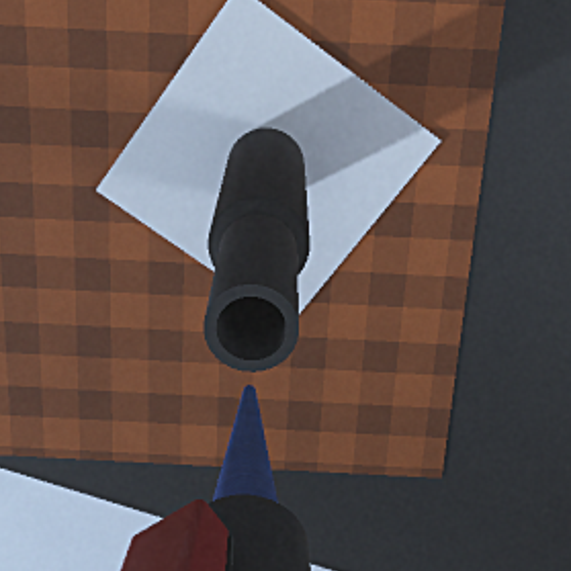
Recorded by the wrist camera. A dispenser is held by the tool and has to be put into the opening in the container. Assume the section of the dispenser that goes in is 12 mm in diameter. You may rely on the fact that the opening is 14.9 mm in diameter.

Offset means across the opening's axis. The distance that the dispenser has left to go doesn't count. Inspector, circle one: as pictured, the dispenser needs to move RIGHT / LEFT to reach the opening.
Left
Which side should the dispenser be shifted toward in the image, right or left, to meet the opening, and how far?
Left, 0.7 mm
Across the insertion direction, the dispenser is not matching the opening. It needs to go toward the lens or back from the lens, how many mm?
Toward the lens, 2.6 mm.
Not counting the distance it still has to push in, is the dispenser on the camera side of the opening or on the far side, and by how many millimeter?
On the far side, 2.6 mm.
